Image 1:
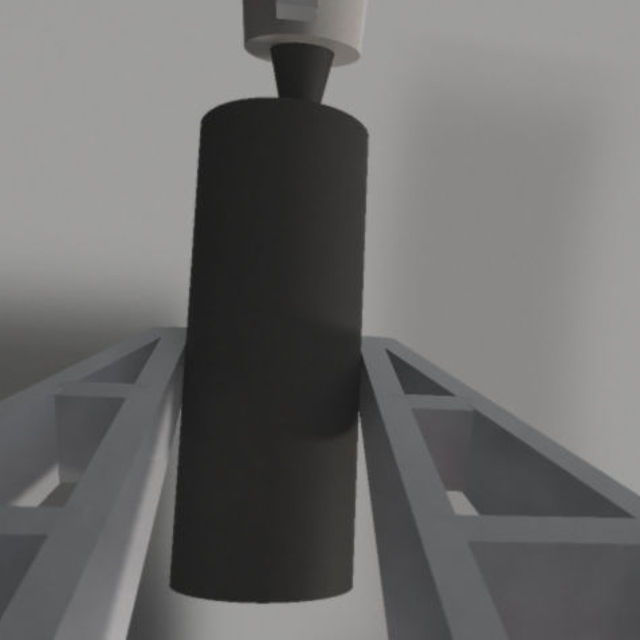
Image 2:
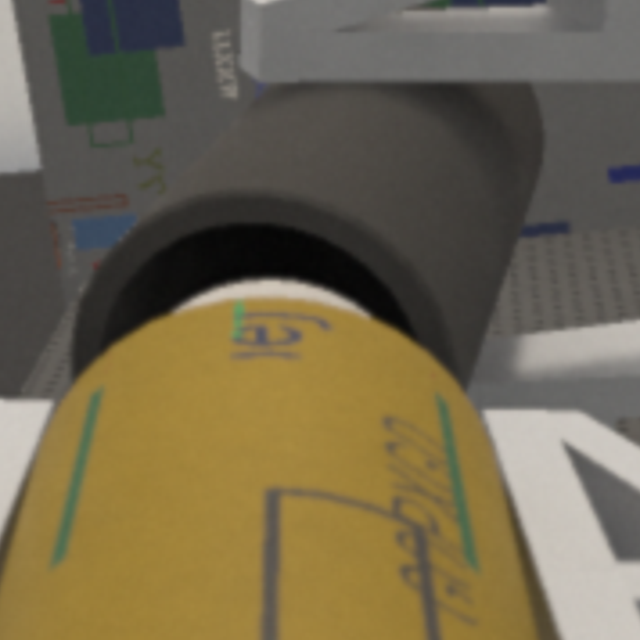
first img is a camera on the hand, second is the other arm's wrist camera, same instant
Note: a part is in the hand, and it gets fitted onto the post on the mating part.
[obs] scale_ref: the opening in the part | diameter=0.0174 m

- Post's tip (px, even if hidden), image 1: (299, 109)
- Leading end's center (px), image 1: (285, 131)
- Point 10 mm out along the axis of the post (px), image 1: (295, 190)
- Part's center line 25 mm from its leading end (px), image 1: (275, 329)
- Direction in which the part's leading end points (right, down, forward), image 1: [0.03, -0.99, 0.14]
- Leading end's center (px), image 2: (261, 381)
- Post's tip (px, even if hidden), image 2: (271, 371)
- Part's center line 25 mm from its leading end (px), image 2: (343, 247)
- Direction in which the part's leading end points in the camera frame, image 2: [-0.09, 0.34, -0.94]
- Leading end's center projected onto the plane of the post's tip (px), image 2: (261, 400)
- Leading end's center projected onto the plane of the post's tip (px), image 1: (286, 109)

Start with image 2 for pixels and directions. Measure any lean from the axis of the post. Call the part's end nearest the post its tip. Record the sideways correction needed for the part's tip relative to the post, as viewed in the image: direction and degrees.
Right, 11°

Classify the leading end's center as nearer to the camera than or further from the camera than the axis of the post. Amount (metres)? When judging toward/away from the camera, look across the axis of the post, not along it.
0.002 m further

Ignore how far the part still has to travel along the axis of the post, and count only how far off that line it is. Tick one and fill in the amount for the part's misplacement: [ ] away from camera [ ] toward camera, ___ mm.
Away from camera, 2 mm

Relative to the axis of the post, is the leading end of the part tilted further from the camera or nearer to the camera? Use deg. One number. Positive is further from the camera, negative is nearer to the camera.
0

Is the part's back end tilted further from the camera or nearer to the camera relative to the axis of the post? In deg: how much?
0°
